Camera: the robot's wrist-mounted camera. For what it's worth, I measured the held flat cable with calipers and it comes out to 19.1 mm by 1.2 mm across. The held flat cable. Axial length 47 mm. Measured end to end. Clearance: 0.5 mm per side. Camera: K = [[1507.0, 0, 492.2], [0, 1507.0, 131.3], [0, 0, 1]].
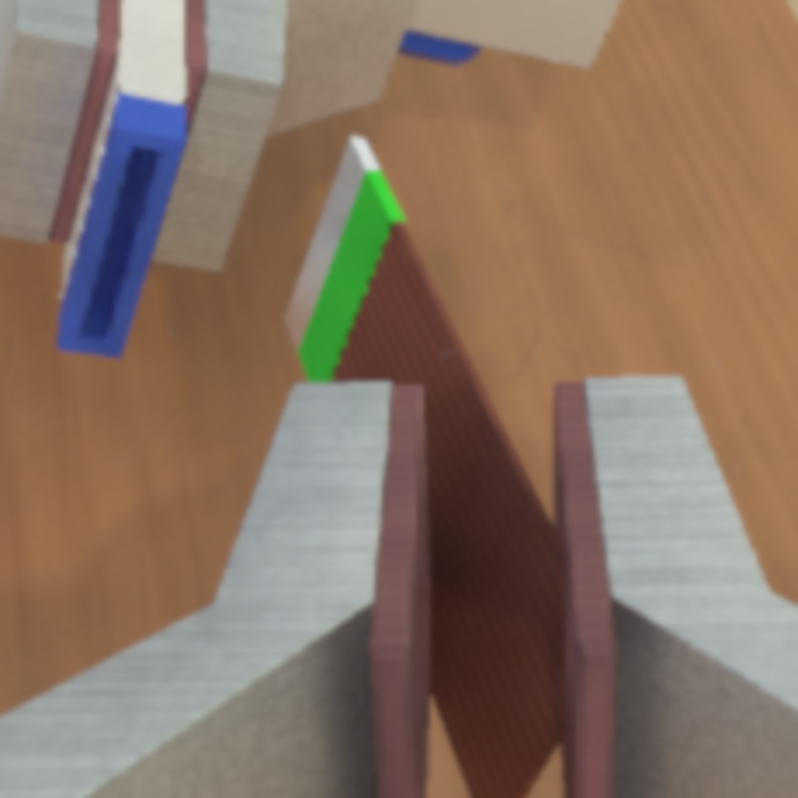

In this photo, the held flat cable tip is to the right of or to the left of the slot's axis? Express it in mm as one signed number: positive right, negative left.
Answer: 16.3

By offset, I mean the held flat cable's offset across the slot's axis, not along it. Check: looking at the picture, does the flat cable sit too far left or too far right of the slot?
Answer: Too far right

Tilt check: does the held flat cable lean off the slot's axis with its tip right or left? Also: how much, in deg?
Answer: Left, 12°

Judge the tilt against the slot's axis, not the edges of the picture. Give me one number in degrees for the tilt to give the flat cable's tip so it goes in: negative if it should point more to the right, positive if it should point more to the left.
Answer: -12°

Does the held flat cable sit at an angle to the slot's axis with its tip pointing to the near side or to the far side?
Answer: Near side

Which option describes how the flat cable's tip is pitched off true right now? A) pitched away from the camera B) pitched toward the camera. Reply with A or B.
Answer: B

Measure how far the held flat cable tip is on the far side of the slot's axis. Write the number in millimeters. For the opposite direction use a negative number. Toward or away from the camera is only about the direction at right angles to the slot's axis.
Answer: -2.7

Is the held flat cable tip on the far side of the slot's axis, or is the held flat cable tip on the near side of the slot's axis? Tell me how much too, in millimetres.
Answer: Near side, 2.7 mm

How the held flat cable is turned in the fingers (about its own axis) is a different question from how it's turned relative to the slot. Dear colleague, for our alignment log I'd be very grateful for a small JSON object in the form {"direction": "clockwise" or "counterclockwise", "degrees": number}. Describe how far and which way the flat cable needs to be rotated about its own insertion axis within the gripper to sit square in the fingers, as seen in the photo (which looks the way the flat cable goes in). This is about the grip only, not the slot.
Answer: {"direction": "counterclockwise", "degrees": 22}

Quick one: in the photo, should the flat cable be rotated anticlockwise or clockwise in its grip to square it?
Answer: It should be rotated anticlockwise in its grip.
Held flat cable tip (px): [322, 231]
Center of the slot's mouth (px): [118, 249]
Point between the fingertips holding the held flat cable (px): [490, 512]
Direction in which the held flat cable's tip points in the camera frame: [-0.36, -0.60, 0.71]
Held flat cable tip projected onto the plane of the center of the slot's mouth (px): [320, 212]
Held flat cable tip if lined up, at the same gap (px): [117, 270]
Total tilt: 12°
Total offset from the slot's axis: 16.5 mm
